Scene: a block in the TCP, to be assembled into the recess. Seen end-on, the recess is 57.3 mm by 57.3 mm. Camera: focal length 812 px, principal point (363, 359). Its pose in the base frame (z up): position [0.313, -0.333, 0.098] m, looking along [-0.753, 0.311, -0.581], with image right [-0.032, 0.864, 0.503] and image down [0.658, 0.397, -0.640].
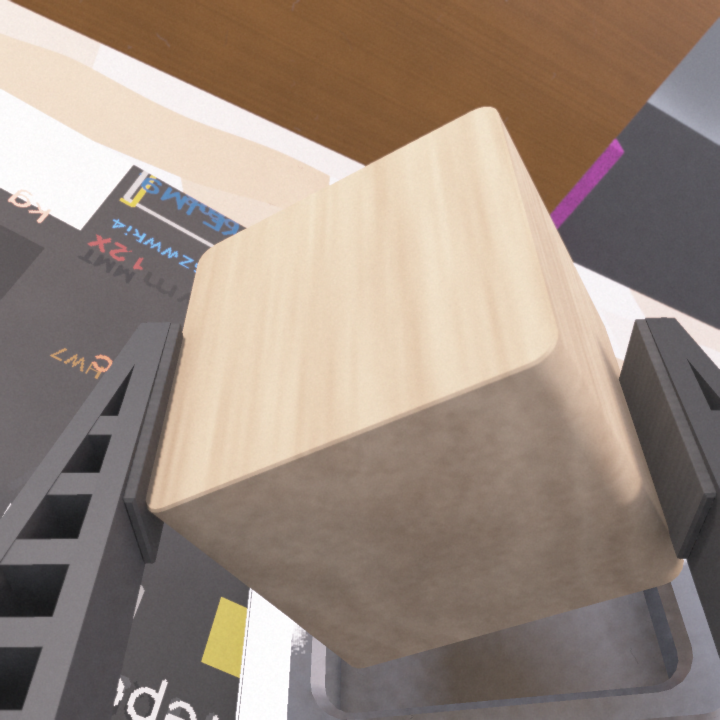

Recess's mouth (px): (479, 540)
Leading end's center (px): (483, 481)
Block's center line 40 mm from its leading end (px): (364, 329)
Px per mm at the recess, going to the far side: 4.6
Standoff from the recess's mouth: 16.6 mm
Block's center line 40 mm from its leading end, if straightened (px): (458, 298)
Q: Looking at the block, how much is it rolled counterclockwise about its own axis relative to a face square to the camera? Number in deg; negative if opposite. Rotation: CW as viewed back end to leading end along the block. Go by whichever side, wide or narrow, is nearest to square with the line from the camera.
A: -24
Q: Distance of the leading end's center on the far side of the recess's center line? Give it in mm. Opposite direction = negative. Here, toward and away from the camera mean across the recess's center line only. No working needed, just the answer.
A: 0.3
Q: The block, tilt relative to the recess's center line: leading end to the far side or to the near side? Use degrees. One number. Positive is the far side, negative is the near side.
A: 1
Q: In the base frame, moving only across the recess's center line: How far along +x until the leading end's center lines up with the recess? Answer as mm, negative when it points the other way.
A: 0.4
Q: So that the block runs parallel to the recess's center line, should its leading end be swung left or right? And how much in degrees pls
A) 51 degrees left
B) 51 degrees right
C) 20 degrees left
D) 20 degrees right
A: C
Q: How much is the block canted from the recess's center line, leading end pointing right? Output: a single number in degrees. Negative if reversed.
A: 20
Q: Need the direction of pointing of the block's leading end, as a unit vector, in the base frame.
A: [-0.06, 0.87, -0.49]
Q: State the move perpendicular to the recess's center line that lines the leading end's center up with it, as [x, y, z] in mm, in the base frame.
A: [0.4, -1.6, -1.4]
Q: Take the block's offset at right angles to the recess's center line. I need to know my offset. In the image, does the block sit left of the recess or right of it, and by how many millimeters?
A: Right of it, 2.2 mm
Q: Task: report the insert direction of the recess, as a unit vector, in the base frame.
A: [-0.03, 0.65, -0.76]
